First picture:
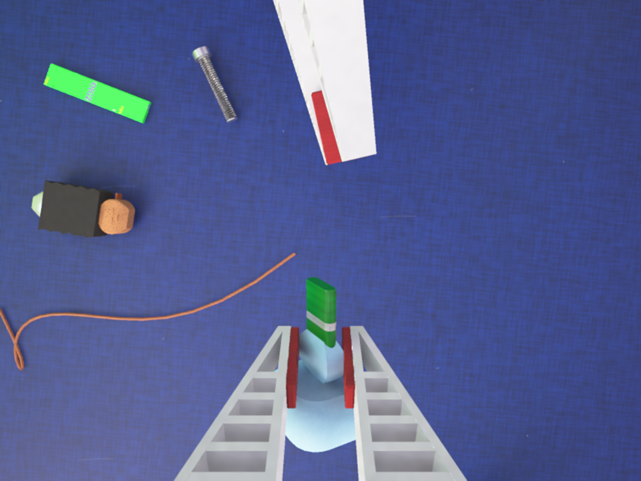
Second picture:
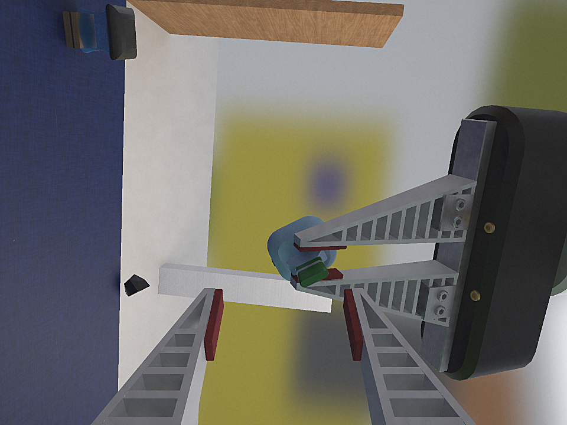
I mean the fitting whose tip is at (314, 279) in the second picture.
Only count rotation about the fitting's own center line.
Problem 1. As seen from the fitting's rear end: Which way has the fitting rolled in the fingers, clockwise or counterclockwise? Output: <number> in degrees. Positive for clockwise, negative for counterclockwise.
30
